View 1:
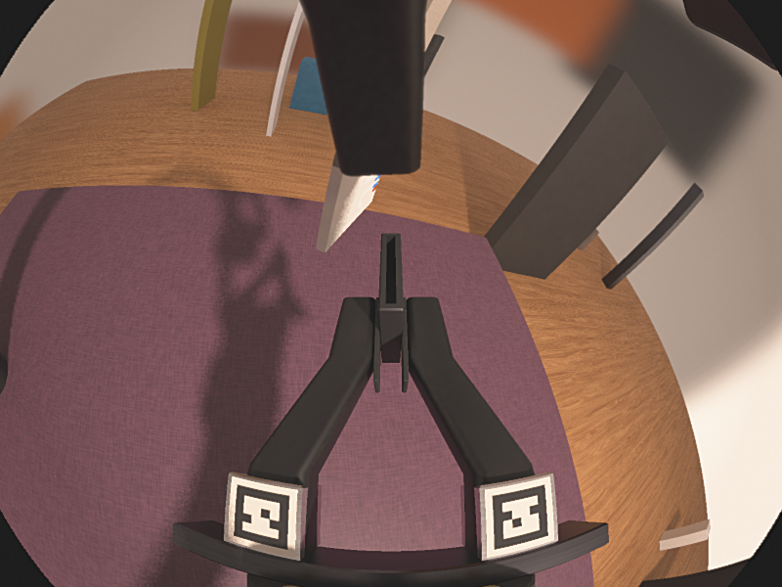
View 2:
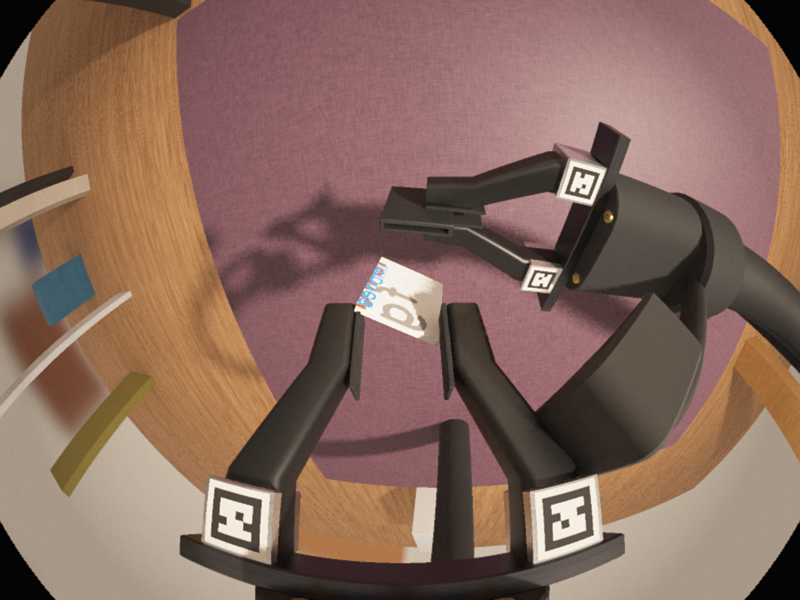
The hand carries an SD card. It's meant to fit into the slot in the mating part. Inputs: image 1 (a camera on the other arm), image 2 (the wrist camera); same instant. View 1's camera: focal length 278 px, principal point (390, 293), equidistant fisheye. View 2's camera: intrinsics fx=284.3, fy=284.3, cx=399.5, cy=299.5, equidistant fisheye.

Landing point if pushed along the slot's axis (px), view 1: (353, 266)
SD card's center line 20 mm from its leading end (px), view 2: (403, 302)
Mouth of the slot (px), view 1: (391, 265)
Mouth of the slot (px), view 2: (415, 228)
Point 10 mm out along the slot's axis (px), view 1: (391, 234)
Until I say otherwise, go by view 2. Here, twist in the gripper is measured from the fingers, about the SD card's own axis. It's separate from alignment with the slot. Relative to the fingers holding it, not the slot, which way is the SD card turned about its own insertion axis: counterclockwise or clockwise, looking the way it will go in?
Clockwise
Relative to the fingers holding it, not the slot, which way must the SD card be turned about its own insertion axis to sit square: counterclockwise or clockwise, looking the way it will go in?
Counterclockwise
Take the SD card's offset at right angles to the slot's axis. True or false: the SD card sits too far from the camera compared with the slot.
True
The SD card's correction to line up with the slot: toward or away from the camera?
Toward
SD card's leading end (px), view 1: (347, 222)
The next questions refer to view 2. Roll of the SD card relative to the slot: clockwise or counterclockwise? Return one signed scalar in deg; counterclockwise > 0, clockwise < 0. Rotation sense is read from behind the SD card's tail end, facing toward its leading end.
-19
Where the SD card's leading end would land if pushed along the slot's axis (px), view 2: (415, 248)
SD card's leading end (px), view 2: (411, 272)
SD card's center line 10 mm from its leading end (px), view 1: (358, 183)
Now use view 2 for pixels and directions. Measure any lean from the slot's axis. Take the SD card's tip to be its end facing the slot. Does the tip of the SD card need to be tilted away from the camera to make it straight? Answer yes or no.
no
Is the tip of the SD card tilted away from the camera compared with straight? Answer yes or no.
yes
